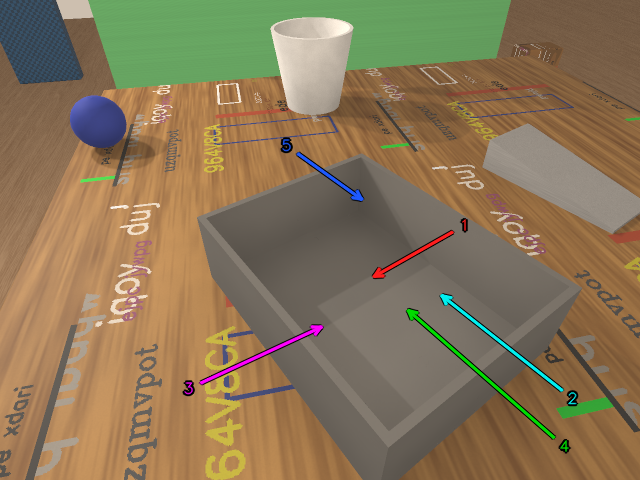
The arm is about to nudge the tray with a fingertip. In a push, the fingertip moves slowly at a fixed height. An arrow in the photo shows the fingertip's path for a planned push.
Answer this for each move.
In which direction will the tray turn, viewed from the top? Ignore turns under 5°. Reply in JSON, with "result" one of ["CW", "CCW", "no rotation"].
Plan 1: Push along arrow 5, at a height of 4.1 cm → {"result": "CW"}
